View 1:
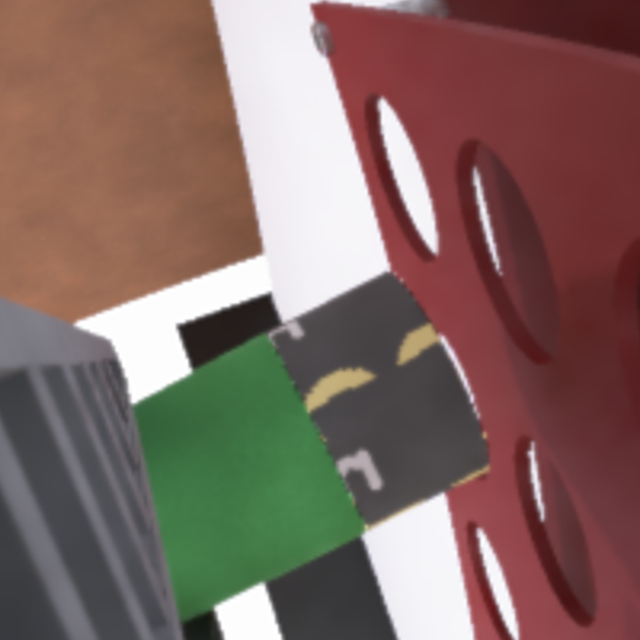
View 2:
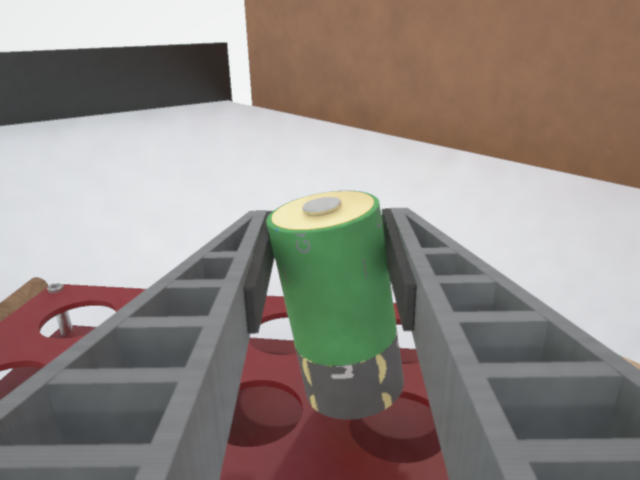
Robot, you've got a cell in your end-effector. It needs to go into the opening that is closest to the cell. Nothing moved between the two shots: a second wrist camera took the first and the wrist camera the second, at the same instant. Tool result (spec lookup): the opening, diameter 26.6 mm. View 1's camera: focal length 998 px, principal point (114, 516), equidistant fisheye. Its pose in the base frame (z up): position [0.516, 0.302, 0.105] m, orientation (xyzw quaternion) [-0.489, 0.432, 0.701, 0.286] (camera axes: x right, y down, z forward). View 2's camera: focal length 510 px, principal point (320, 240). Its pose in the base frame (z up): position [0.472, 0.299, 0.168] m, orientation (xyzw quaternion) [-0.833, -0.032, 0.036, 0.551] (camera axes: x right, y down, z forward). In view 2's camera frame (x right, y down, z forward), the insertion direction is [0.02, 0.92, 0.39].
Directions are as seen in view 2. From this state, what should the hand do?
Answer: Tilt the cell's back end 9° right, pivoting on its tip. Shift the cell 11.7 mm right and 1.6 mm closer to the camera. Then slide it straight in.
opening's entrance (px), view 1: (505, 252)
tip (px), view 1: (439, 369)
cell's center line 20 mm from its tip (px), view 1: (288, 446)
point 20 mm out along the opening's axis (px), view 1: (341, 307)
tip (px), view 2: (354, 385)
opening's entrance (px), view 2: (398, 423)
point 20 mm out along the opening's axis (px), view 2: (401, 361)
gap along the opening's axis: 10.6 mm
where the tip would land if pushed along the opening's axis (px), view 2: (354, 416)
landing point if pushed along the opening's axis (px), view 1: (520, 341)
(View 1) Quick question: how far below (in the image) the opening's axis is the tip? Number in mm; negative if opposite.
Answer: 10.1
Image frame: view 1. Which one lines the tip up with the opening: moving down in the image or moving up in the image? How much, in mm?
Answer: 10.1 mm up
